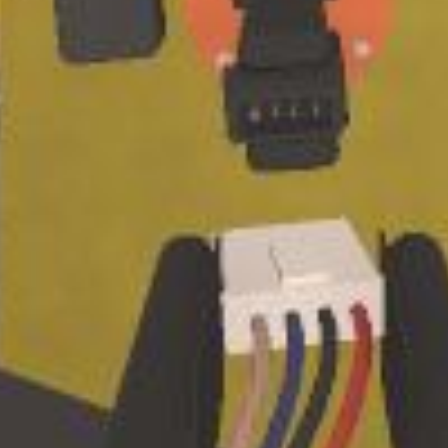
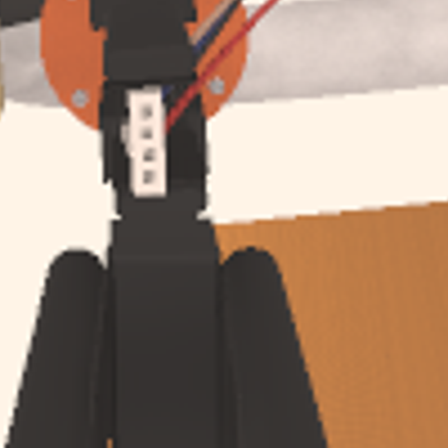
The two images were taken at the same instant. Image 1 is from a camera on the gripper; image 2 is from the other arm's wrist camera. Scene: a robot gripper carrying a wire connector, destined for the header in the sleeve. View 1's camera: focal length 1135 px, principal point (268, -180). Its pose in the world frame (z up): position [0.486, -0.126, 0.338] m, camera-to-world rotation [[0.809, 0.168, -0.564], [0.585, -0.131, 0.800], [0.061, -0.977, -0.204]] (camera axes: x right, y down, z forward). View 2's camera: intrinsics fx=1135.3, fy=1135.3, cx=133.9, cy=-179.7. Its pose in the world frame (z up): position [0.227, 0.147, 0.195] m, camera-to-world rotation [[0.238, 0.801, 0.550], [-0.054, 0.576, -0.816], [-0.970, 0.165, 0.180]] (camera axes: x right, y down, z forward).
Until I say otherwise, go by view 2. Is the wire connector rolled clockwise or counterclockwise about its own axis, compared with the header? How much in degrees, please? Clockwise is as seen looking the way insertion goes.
clockwise, 2°

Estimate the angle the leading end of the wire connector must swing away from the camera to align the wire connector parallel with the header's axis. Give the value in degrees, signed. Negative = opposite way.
9
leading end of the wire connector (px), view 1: (281, 246)
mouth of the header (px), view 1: (284, 116)
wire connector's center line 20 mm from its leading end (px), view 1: (304, 305)
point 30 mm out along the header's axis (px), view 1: (283, 161)
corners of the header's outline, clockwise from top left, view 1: (234, 102), (332, 94), (335, 129), (237, 137)
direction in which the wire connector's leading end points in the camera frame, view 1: [-0.14, 0.00, 0.99]
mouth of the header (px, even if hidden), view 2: (159, 285)
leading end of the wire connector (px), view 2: (147, 144)
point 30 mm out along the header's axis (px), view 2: (153, 211)
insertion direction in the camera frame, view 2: [0.01, 0.00, -1.00]
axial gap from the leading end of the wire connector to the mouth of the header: 69.7 mm
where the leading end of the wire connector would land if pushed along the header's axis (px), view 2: (160, 285)
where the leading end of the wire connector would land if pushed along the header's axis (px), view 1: (284, 116)

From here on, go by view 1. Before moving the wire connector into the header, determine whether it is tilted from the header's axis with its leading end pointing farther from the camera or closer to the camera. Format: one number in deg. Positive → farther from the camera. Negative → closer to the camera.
1
